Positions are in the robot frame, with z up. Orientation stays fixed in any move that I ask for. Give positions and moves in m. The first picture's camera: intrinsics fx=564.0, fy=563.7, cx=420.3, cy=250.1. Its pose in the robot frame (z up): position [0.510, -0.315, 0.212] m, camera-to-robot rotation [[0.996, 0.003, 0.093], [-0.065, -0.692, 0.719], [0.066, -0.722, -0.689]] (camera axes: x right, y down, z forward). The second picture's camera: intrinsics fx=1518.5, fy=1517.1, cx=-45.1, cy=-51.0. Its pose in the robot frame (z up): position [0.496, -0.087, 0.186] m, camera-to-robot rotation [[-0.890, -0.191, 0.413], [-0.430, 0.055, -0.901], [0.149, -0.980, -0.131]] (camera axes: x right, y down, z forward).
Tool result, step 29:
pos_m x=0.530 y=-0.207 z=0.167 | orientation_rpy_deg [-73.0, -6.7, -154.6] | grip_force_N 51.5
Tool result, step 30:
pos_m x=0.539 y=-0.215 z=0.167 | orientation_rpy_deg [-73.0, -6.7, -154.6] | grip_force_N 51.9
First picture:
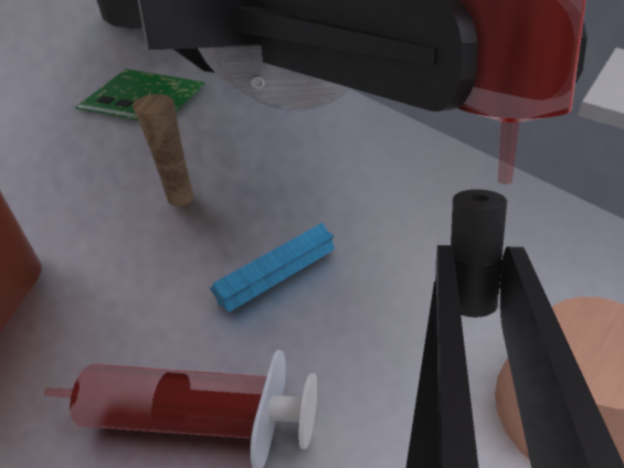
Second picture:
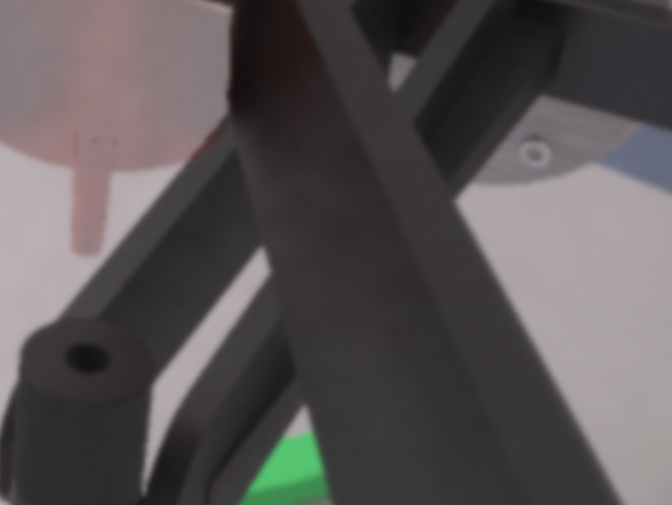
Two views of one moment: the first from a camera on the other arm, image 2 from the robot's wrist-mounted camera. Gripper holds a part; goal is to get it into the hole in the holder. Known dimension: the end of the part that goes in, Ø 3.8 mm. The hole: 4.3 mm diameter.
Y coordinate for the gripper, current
-0.215 m
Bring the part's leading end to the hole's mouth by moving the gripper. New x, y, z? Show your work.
Now at x=0.539 y=-0.215 z=0.167
Move by x=-0.003 y=0.005 z=-0.008
x: 0.539 - 0.003 = 0.536
y: -0.215 + 0.005 = -0.210
z: 0.167 - 0.008 = 0.159
Final answer: x=0.536 y=-0.210 z=0.159
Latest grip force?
51.9 N
